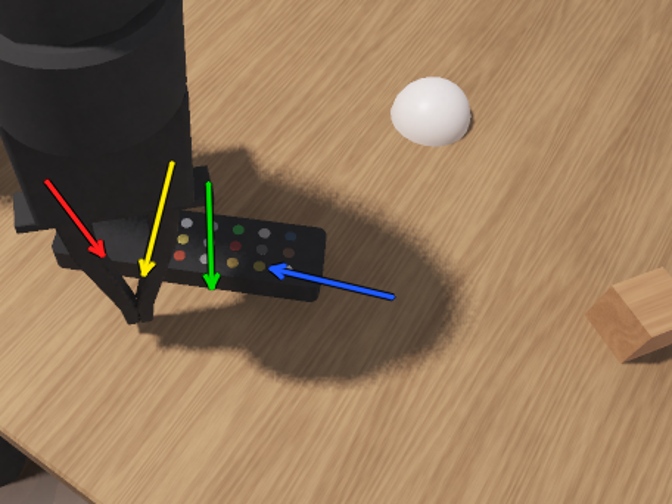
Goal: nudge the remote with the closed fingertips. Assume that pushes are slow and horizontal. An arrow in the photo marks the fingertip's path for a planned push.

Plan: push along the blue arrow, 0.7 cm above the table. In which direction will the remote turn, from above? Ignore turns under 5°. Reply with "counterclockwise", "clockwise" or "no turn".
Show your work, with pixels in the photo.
The push goes from [392, 297] to [271, 268].
In the photo, it goes mostly left.
The center of mass is at [190, 248].
The push's line passes through the center of mass.
Pushing left, through the center of mass, slides it with almost no turn.
Answer: no turn
